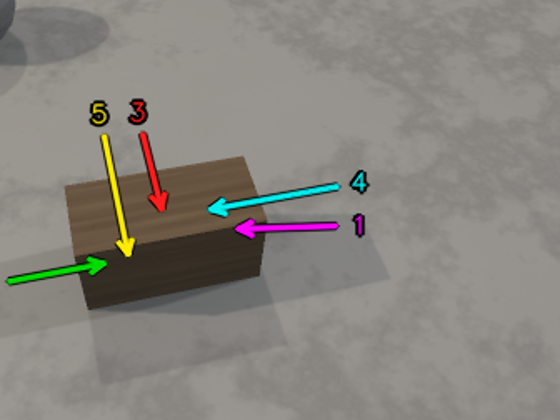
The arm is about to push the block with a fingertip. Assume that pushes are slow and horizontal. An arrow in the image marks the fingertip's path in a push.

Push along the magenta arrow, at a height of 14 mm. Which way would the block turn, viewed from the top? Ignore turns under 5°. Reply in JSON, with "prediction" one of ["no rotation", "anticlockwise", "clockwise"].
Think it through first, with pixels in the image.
The push goes from [335, 225] to [238, 228].
In the image, it goes mostly left.
The center of mass is at [165, 232].
The push's line passes through the center of mass.
Pushing left, through the center of mass, slides it with almost no turn.
Answer: {"prediction": "no rotation"}
